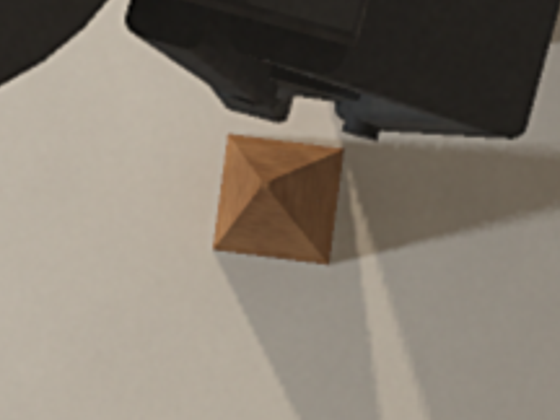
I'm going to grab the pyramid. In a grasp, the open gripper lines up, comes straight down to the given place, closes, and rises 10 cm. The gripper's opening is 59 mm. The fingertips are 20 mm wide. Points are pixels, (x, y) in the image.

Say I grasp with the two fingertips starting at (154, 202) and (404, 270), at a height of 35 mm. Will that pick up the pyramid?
Yes.
